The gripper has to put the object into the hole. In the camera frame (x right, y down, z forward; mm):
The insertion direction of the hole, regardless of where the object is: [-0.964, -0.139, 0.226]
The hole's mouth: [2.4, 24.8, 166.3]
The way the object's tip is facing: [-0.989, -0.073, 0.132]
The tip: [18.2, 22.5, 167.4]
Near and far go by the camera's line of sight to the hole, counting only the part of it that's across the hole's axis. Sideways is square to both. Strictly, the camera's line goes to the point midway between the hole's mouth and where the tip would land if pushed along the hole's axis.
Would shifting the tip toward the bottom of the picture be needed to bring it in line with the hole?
yes

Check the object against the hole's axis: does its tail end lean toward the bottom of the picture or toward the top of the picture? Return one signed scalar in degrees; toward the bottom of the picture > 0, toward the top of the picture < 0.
-4.7

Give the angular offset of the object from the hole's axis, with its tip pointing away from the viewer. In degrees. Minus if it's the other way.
-4.9

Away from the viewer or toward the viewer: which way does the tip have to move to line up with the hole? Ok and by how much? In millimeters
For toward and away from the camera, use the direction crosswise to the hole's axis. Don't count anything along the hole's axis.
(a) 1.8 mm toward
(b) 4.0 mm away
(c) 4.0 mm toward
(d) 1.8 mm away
c
